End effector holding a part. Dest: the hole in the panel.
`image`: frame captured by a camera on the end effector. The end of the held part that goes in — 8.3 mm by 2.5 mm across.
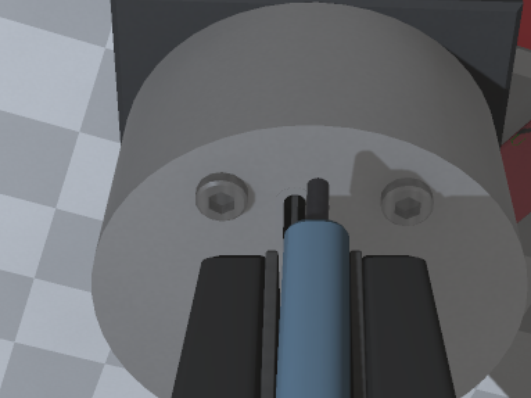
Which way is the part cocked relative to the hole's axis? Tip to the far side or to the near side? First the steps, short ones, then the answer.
If it were straight, the part would be seen about 40° from end-on
It's seen about 51° from end-on
Its tail end leans 51 - 40 = 11° to the far side, so its tip points to the near side
=> near side
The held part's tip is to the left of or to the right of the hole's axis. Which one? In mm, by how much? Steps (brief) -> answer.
Tip at [318, 199], hole at [294, 220]
Gap along the axis ≈ 10.2 mm
Pushed straight in, it lands at [317, 145]
Its miss has a component of 22.7 px right
Scale that way ≈ 7.93 px/mm
Offset = 22.7 / 7.93 = 2.9 mm
=> right, 2.9 mm
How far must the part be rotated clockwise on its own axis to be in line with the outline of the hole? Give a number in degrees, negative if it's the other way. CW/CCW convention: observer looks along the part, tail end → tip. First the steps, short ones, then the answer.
Across its tip, its midline runs from [307, 199] to [328, 199]
Matched to the hole, that would run from [307, 199] to [328, 200]
So it's rolled about 2° counterclockwise
=> 2
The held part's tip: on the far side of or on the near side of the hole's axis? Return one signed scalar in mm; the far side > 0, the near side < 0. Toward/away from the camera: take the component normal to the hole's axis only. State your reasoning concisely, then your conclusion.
Tip at [318, 199], hole at [294, 220]
Gap along the axis ≈ 10.2 mm
Pushed straight in, it lands at [317, 145]
Its miss has a component of 74.9 px to the near side
Scale that way ≈ 6.17 px/mm
Offset = 74.9 / 6.17 = 12.1 mm
=> -12.1
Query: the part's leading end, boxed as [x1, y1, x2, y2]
[307, 176, 329, 221]
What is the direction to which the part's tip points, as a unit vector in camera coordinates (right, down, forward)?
[0.02, -0.68, 0.73]
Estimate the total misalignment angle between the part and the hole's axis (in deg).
11°
